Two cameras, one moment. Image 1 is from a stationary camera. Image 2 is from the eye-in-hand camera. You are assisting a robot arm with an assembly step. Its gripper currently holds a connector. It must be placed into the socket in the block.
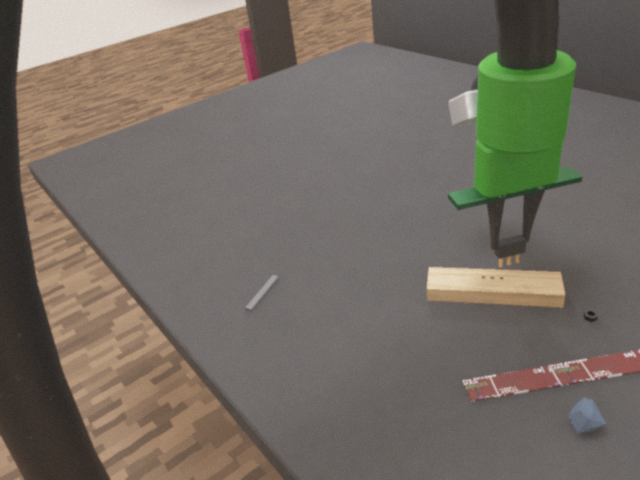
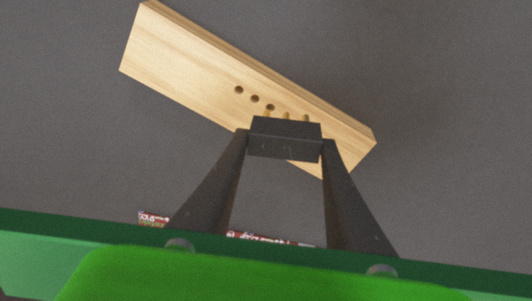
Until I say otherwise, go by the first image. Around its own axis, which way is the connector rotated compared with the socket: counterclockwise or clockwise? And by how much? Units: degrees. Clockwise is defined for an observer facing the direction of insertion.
counterclockwise, 25.0°
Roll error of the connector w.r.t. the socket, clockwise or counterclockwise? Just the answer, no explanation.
counterclockwise
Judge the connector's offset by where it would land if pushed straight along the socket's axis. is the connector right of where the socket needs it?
yes
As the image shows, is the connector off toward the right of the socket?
Yes
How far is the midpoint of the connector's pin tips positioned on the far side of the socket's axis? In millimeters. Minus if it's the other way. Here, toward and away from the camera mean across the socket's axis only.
7.0
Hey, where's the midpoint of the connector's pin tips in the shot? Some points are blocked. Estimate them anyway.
(508, 264)
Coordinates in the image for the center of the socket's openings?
(492, 277)
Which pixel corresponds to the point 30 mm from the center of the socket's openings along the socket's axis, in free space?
(494, 251)
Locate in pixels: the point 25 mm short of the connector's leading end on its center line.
(510, 241)
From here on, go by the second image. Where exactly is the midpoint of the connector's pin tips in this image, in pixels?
(286, 115)
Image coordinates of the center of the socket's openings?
(254, 99)
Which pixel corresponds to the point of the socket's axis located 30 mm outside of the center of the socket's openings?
(244, 131)
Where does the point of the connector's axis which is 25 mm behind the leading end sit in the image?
(284, 146)
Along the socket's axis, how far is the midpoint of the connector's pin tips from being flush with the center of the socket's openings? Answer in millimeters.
11.5 mm
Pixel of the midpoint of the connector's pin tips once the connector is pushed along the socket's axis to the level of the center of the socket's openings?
(287, 104)
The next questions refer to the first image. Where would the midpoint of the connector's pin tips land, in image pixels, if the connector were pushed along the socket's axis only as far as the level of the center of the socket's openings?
(507, 274)
